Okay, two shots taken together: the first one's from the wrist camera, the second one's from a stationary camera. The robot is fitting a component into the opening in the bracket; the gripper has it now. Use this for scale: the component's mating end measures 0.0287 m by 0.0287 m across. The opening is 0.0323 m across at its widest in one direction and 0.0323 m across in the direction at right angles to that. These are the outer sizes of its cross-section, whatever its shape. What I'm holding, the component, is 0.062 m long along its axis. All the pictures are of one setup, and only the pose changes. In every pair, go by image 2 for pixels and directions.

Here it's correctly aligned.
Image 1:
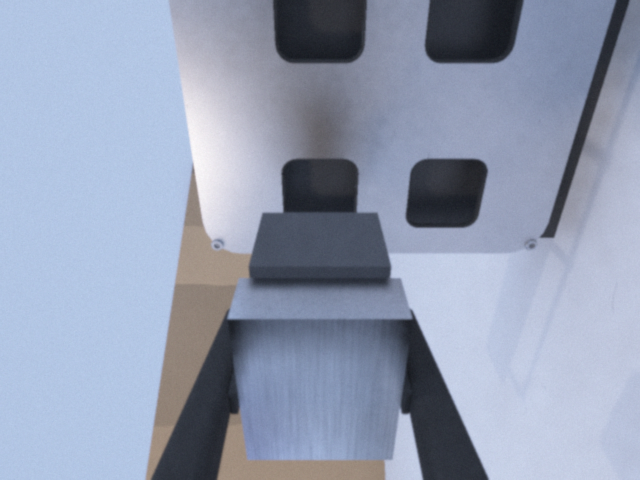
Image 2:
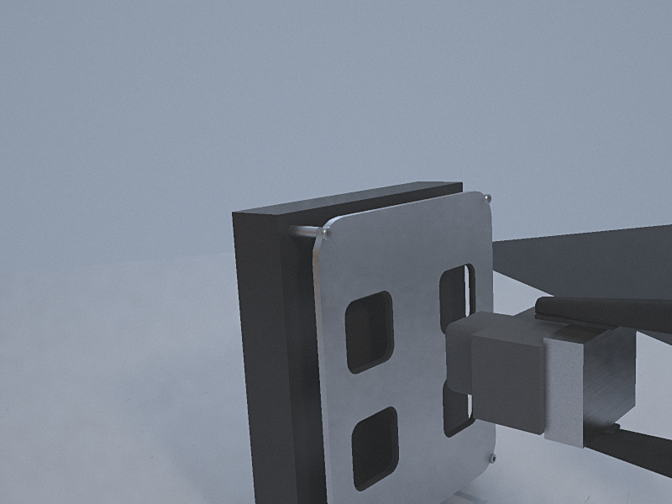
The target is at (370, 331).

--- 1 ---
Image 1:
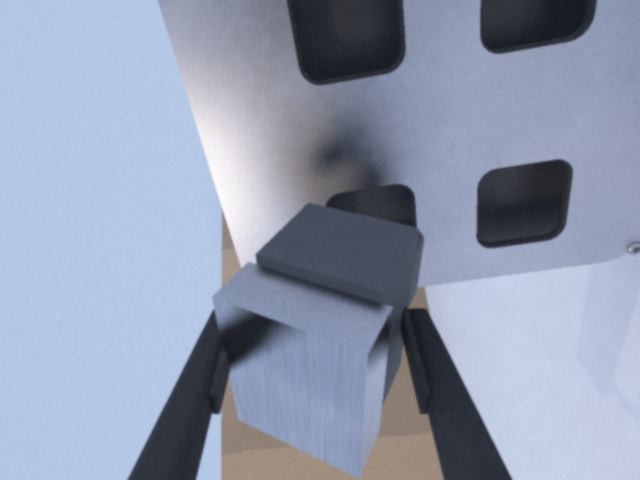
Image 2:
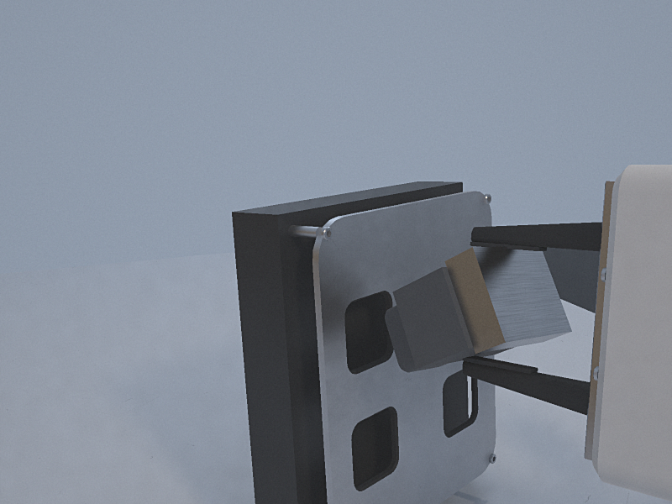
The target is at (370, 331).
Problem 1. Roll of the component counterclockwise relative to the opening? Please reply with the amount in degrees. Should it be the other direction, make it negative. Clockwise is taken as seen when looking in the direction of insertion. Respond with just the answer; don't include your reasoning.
-10
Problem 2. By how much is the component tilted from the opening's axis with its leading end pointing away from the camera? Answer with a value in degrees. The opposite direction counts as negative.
10
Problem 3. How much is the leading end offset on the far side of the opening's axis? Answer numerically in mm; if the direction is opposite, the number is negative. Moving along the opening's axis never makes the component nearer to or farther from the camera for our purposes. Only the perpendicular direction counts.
2.4
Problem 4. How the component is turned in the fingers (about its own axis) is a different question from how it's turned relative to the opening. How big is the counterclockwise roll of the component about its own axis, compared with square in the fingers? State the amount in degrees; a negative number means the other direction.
1

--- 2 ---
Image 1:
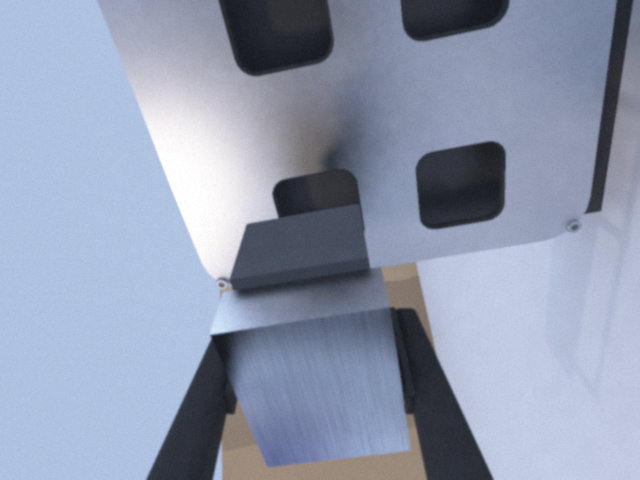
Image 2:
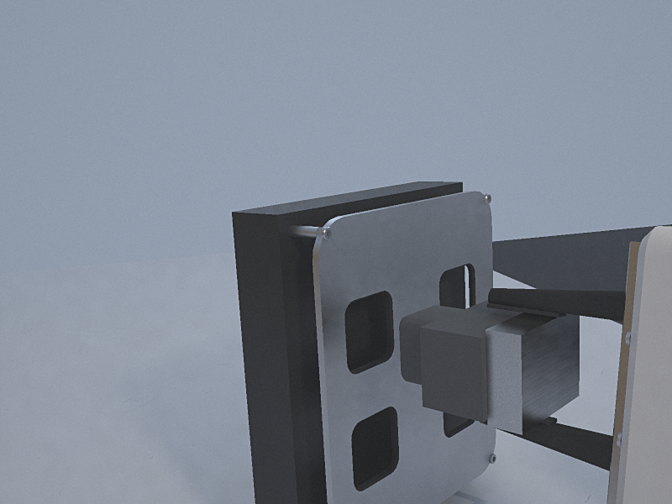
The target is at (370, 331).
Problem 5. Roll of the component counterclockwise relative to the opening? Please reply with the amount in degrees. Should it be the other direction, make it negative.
0
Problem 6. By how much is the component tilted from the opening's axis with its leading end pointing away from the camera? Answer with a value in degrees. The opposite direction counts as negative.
0
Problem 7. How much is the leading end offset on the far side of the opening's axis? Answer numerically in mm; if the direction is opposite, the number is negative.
-1.7
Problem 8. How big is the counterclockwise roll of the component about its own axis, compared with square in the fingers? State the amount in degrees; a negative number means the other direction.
11

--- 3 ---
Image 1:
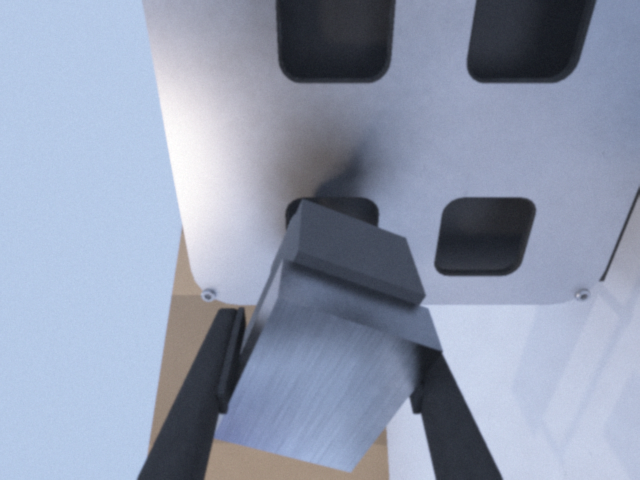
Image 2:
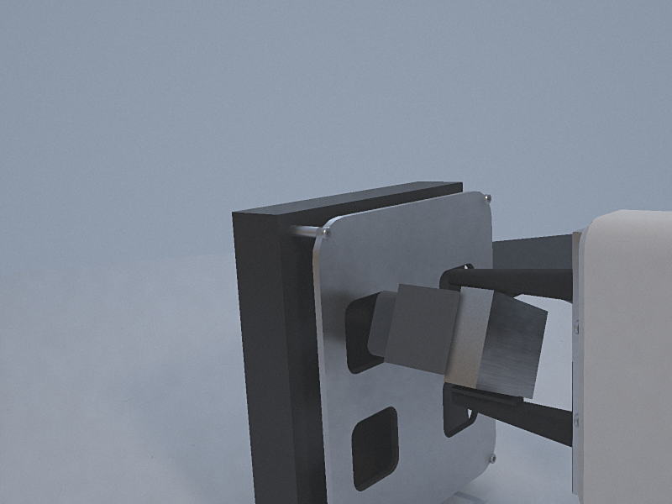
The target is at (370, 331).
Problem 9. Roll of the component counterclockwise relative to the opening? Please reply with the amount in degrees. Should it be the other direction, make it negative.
-23
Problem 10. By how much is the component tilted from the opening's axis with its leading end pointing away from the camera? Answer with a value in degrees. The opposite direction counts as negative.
0
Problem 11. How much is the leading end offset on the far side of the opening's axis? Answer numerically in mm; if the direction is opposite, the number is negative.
-1.1
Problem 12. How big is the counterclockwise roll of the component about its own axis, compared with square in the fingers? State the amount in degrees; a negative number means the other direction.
-23

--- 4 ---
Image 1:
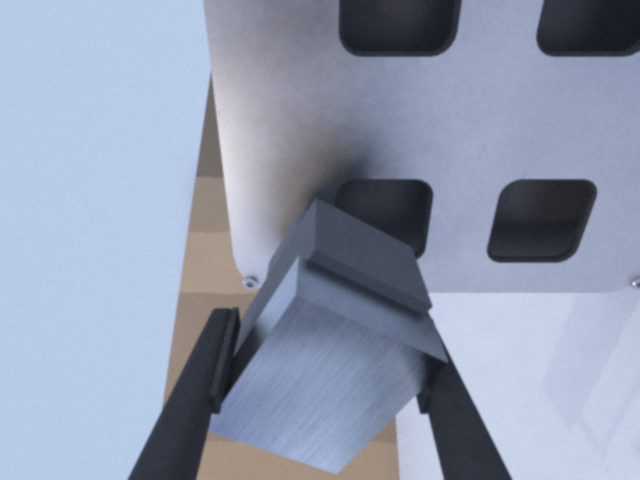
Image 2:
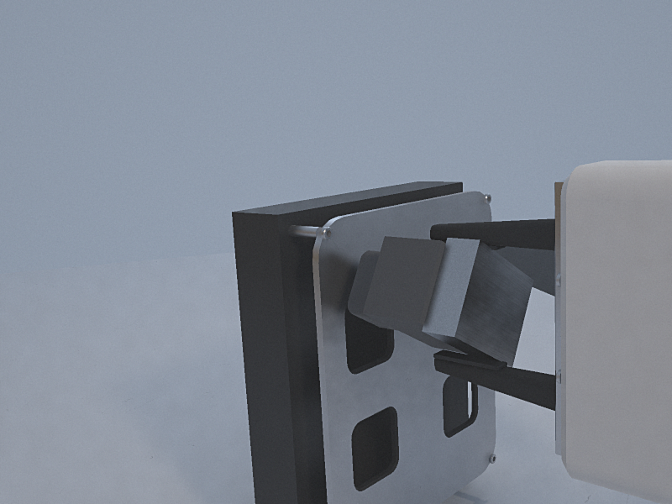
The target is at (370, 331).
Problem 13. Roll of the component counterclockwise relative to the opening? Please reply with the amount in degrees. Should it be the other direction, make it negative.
-30
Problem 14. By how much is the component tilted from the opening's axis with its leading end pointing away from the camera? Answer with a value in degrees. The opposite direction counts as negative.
0
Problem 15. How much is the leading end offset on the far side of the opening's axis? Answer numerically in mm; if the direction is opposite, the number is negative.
-14.4
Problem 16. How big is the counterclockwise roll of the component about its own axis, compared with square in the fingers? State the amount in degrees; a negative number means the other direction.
-30

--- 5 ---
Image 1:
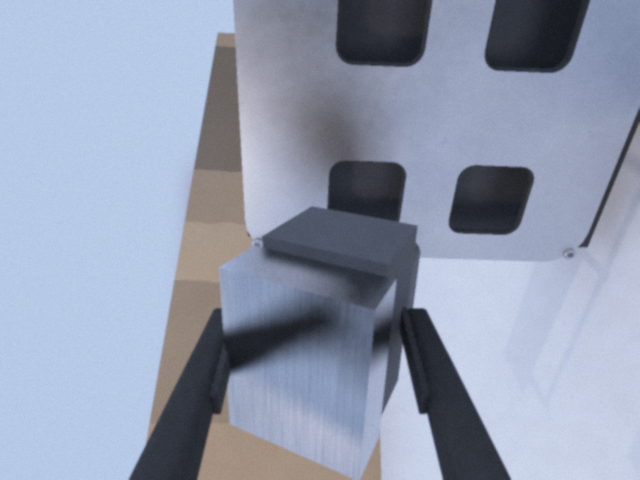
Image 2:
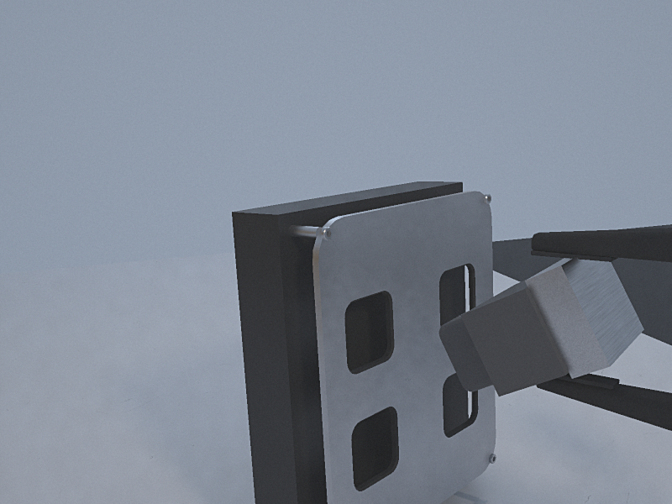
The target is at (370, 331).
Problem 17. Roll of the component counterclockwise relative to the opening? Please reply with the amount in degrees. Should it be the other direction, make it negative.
2
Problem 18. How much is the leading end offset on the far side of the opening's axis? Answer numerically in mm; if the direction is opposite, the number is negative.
-3.4
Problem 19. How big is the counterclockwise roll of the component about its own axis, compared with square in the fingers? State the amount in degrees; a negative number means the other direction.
-2
